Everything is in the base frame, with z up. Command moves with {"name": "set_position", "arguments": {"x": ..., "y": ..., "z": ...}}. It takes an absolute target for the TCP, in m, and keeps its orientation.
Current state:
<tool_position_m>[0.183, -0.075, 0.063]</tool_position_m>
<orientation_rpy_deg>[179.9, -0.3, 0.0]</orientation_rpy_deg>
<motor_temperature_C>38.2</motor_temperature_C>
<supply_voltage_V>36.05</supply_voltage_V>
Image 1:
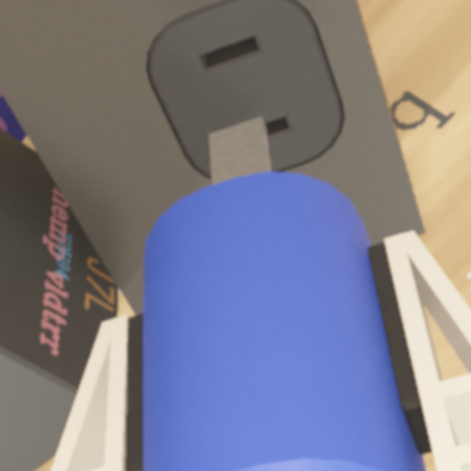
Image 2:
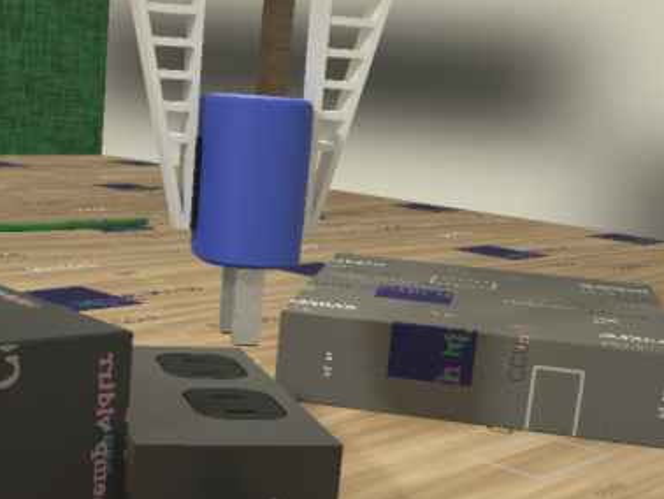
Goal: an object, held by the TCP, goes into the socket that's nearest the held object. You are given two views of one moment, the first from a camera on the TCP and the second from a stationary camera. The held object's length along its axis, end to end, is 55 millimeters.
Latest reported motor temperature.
38.2 C
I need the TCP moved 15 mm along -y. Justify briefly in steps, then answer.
Now at [0.183, -0.075, 0.063]
Move by [0.000, -0.015, 0.000]
x: 0.183 + 0.000 = 0.183
y: -0.075 - 0.015 = -0.090
z: 0.063 + 0.000 = 0.063
So: {"name": "set_position", "arguments": {"x": 0.183, "y": -0.090, "z": 0.063}}
